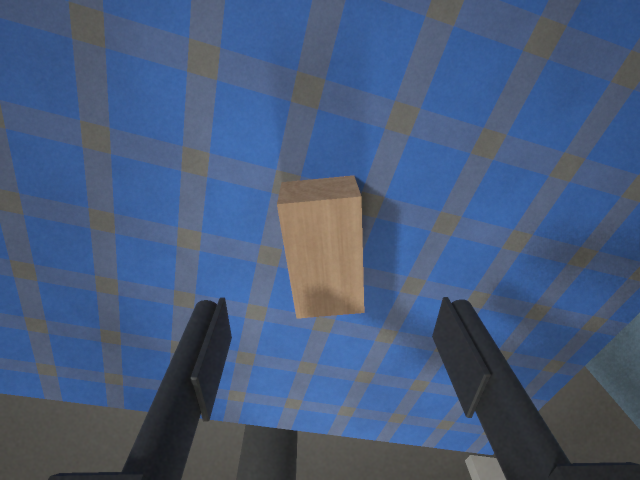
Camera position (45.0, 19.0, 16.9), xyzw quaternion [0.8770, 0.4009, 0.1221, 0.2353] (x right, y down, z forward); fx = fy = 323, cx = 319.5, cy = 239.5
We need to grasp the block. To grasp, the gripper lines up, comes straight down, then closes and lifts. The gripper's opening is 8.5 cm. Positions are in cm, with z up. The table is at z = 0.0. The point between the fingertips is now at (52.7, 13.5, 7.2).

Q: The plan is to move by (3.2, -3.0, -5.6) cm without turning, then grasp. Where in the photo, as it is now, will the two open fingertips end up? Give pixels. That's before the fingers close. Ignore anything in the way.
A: (255, 305) and (390, 304)

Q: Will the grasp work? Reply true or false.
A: true

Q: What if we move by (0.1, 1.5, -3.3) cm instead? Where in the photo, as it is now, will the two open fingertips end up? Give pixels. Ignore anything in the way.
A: (266, 252) and (441, 253)

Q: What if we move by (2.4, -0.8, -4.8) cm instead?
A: (270, 288) and (418, 288)

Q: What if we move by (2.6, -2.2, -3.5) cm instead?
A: (252, 318) and (405, 317)

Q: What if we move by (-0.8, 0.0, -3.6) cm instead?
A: (232, 256) and (404, 256)
